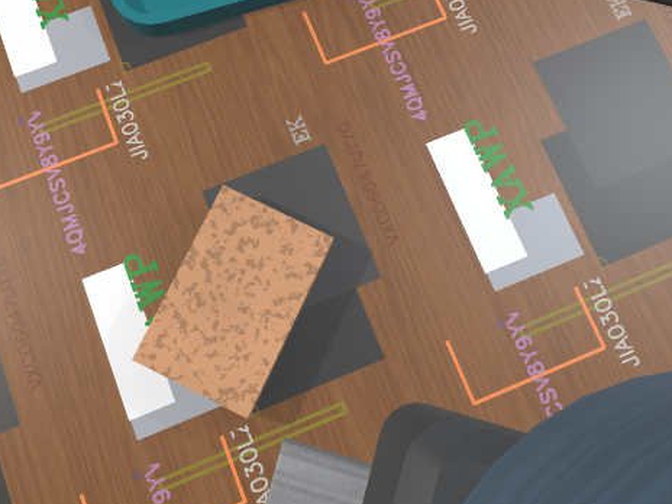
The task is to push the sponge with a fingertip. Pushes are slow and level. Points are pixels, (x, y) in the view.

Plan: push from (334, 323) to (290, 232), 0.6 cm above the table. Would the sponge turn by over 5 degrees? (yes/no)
yes
